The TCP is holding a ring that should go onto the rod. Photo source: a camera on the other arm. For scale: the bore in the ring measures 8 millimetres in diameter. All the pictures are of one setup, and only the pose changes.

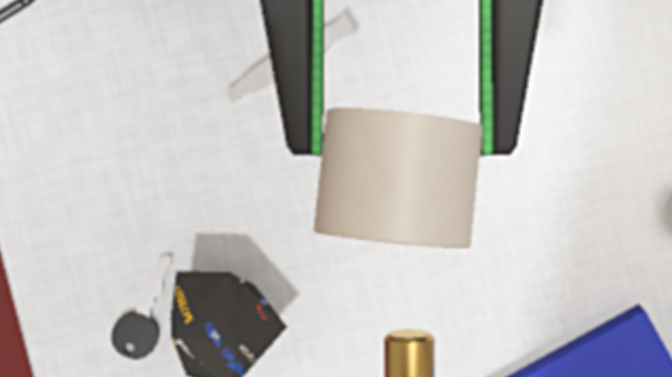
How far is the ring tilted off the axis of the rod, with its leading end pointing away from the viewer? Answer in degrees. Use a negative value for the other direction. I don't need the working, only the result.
-4
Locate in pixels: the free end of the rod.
[409, 333]
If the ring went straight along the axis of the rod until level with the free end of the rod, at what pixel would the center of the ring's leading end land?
[391, 329]
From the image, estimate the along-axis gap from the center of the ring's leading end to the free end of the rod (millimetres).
13.3 mm

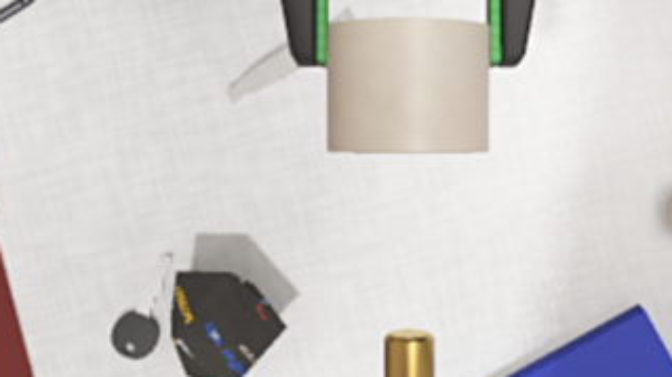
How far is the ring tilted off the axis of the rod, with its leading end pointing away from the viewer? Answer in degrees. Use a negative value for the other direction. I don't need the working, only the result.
0
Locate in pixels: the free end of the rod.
[409, 333]
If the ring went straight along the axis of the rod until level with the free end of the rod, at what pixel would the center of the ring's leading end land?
[407, 335]
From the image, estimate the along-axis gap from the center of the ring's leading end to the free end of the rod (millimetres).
26.4 mm

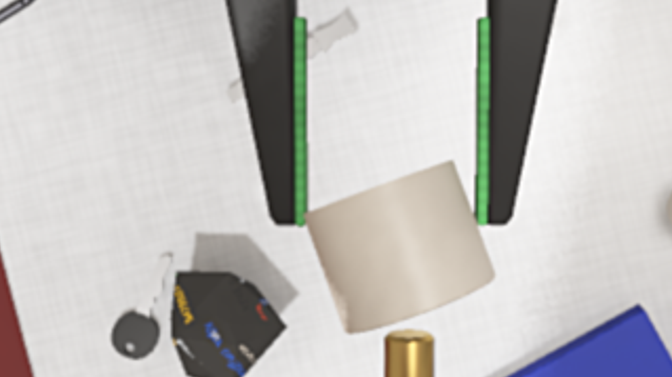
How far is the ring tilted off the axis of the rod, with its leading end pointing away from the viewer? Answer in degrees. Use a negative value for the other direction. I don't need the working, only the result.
-3
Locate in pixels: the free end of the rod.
[409, 333]
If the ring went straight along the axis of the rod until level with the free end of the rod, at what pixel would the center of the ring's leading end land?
[421, 333]
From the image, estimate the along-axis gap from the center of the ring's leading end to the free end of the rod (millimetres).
4.2 mm

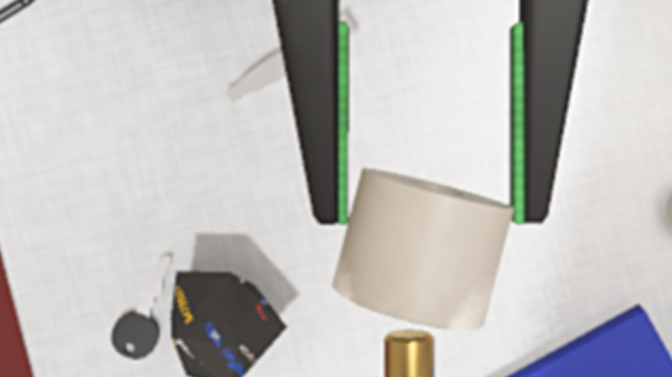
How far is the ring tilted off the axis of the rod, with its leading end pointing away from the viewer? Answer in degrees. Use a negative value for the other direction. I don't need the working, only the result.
1
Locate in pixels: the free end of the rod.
[409, 333]
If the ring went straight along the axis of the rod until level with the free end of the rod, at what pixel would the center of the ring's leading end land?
[407, 327]
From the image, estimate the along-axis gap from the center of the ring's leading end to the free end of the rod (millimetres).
3.3 mm

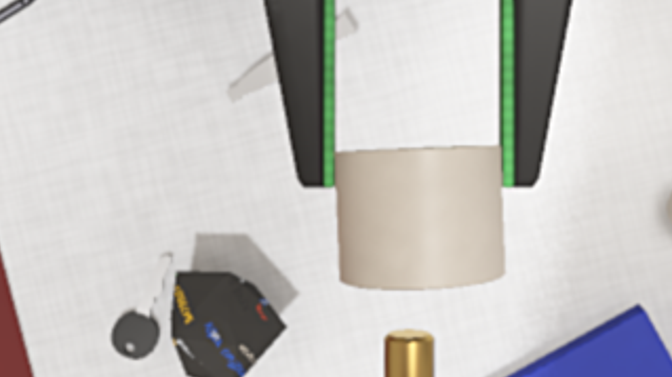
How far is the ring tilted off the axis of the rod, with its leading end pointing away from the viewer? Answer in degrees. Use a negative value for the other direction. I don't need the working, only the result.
0
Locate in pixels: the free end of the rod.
[409, 333]
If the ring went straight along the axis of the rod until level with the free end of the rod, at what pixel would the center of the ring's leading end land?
[422, 339]
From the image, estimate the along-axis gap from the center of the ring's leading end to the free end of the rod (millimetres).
8.8 mm

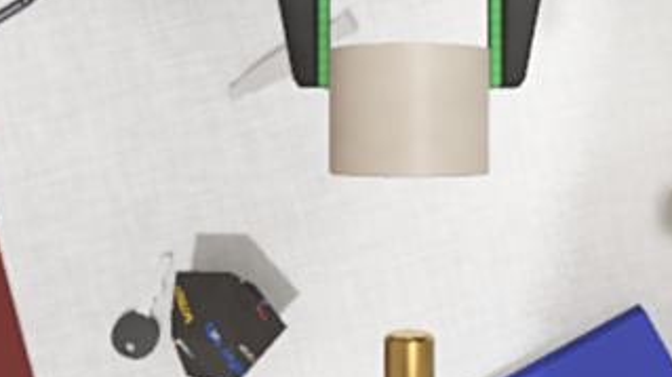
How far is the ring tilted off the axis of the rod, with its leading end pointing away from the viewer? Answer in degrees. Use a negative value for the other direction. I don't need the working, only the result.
0
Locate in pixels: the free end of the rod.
[409, 333]
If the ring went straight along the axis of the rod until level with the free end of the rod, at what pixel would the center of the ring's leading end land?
[409, 333]
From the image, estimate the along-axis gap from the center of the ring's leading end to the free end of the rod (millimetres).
23.2 mm

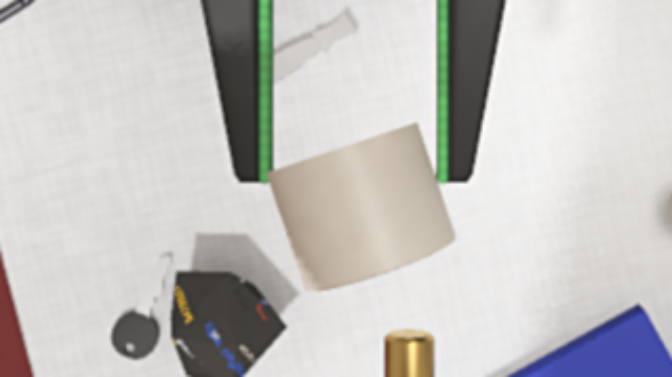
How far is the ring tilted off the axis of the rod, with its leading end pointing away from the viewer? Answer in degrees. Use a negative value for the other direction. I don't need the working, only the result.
0
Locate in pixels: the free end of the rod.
[409, 333]
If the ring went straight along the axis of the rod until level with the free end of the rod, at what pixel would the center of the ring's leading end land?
[381, 330]
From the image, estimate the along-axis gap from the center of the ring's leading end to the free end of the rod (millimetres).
9.8 mm

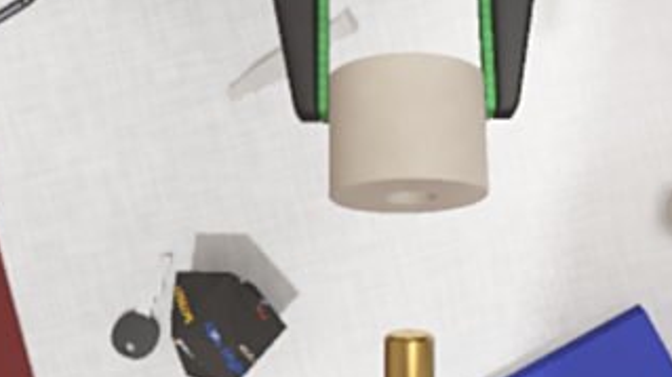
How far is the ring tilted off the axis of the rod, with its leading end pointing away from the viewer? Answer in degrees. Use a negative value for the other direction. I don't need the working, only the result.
-16
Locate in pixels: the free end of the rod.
[409, 333]
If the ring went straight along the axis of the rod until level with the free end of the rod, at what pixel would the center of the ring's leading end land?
[409, 333]
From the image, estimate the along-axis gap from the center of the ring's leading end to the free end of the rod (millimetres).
19.8 mm
